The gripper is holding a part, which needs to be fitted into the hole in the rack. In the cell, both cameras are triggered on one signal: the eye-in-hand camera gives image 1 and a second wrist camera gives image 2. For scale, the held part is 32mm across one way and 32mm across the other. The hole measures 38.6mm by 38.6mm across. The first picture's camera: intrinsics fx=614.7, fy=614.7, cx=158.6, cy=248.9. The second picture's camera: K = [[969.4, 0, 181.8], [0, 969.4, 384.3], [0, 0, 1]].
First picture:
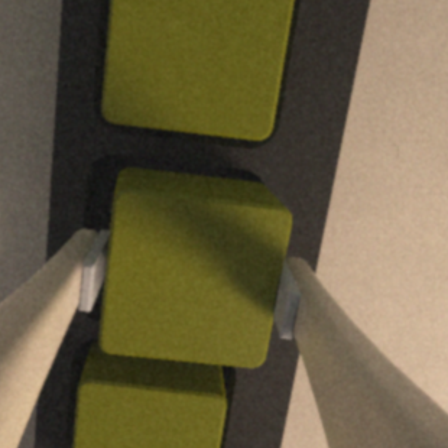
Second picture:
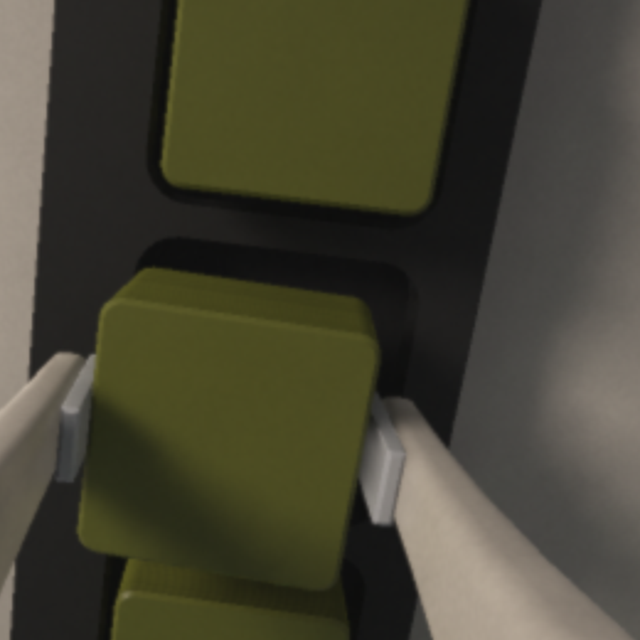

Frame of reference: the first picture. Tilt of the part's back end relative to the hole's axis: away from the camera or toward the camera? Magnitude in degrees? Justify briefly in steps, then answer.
If it were straight, the part would be seen about 17° from end-on
It's seen about 18° from end-on
Its back end leans 18 - 17 = 1° away from the camera, so its leading end points toward the camera
Answer: away, 1°

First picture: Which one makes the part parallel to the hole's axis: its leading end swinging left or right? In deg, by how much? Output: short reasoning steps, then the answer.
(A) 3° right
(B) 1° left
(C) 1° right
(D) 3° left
Leading end at [184, 246]
20 mm back along its center line: [191, 278]
If it were straight, that would be at [186, 277]
The difference has a component of 6.0 px right
At about 5.38 px/mm, that's 6.0 / 5.38 = 1.1 mm
Its back end leans asin(1.1 / 20) = 3° that way, so its leading end points left
Answer: A

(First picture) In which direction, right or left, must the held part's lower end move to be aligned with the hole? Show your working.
Leading end at [184, 246], hole at [169, 249]
Gap along the axis ≈ 1.0 mm
Pushed straight in, it lands at [184, 245]
Its miss has a component of 15.5 px right
Scale that way ≈ 4.57 px/mm
Offset = 15.5 / 4.57 = 3.4 mm
Answer: left

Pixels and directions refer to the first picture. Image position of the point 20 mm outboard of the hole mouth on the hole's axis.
[167, 280]

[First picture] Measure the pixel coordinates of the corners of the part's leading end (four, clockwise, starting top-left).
[121, 168], [266, 185], [242, 318], [107, 304]

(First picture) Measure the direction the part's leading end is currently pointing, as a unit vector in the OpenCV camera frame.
[-0.03, -0.30, 0.95]

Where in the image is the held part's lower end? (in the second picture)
[237, 394]

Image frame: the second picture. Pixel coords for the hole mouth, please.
[261, 387]

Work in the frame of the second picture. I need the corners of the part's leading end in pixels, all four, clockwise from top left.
[140, 269], [368, 303], [329, 514], [116, 478]

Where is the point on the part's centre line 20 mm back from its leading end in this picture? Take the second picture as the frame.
[223, 442]

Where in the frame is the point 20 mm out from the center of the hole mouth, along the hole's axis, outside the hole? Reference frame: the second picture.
[261, 435]

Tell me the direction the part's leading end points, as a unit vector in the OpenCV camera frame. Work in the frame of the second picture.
[0.13, -0.28, 0.95]

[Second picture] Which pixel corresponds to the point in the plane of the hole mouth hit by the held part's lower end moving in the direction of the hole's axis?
[237, 392]
